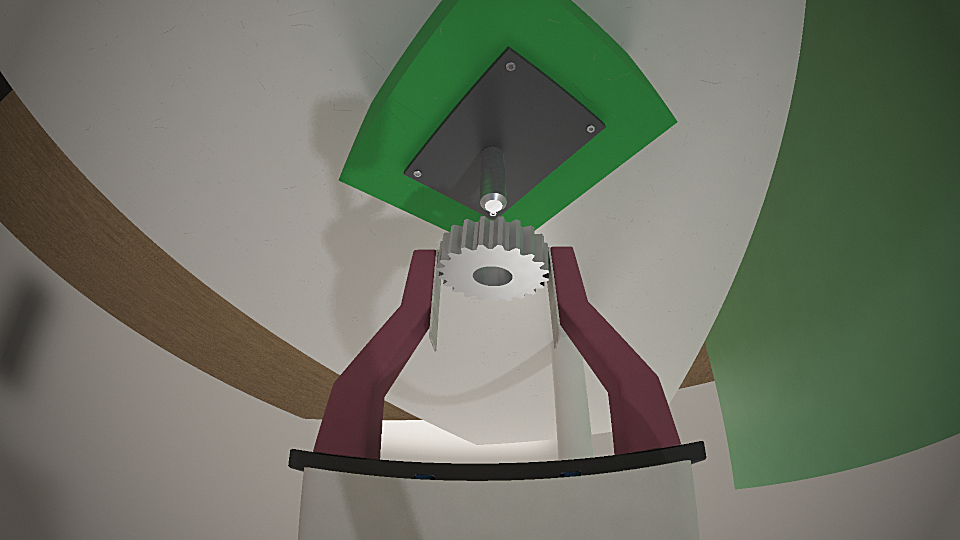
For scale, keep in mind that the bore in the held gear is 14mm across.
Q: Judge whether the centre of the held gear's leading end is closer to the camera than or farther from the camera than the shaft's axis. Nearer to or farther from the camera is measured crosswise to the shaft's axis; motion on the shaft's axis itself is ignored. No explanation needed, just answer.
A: closer
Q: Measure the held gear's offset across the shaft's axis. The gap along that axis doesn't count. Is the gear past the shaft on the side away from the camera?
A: No
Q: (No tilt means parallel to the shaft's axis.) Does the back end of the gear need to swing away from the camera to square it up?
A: No
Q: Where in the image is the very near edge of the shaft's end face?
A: [493, 199]
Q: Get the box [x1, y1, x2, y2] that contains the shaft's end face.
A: [484, 199, 502, 212]
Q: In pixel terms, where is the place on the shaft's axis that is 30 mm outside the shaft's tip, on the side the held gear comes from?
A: [495, 263]
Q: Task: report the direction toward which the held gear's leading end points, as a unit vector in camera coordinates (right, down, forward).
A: [0.05, -0.86, 0.51]
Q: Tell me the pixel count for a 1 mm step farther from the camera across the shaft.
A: 1.7
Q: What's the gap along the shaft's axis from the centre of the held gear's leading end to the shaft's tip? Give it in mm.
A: 26.8 mm
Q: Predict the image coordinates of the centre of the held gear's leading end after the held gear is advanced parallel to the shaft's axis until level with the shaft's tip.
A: [492, 198]
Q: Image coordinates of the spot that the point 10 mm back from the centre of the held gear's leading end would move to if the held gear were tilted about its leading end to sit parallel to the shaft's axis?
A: [494, 272]
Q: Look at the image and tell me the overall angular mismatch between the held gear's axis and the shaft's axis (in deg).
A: 6.0
